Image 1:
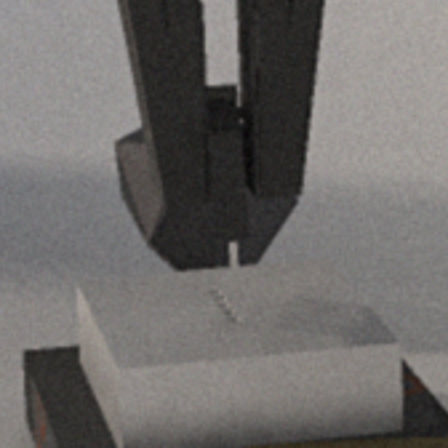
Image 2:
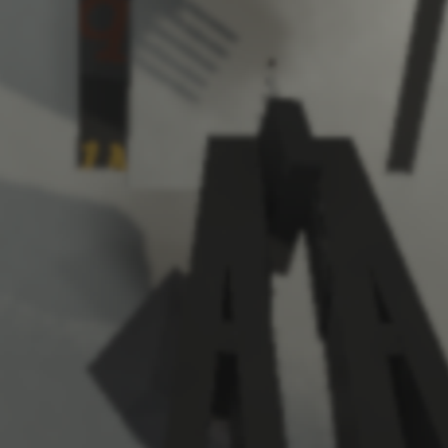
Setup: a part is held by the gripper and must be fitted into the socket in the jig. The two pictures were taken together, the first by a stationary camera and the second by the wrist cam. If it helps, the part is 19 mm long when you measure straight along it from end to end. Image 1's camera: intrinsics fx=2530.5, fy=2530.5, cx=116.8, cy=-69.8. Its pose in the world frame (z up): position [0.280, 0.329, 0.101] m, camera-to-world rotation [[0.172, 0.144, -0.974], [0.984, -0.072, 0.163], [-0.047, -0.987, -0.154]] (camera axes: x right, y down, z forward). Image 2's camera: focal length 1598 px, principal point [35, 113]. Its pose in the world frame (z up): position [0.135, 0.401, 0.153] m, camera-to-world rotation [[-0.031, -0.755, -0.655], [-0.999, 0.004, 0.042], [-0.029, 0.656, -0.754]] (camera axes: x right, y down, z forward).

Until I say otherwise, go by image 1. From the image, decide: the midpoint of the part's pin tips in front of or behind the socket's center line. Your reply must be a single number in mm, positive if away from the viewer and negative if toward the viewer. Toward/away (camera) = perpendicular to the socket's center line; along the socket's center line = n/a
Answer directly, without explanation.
-0.6
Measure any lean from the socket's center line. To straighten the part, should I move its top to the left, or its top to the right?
Top to the right
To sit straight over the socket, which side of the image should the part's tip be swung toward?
Left
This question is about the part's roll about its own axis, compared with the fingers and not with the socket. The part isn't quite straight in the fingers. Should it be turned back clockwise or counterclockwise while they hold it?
It should be turned back counterclockwise, 10 degrees.
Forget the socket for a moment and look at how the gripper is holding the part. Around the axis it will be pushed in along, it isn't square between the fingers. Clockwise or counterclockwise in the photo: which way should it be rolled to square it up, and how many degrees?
counterclockwise, 10 degrees
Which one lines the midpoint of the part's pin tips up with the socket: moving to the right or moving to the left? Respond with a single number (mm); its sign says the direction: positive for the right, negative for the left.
-1.4
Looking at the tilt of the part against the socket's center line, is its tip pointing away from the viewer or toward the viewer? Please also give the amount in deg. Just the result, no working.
away, 9°
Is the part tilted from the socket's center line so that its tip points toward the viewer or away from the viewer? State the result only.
away
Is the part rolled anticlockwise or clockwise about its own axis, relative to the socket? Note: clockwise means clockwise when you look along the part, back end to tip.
clockwise
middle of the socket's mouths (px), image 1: [224, 305]
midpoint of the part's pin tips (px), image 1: [235, 273]
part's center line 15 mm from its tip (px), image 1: [225, 145]
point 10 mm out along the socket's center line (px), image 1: [220, 216]
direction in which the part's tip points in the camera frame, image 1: [0.08, 0.95, 0.31]
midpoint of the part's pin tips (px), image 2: [258, 116]
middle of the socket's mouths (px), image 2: [266, 99]
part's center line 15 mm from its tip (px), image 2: [281, 196]
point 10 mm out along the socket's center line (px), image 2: [274, 161]
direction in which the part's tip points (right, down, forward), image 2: [-0.03, -0.53, 0.84]
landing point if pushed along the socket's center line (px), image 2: [256, 93]
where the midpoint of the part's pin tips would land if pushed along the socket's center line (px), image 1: [236, 306]
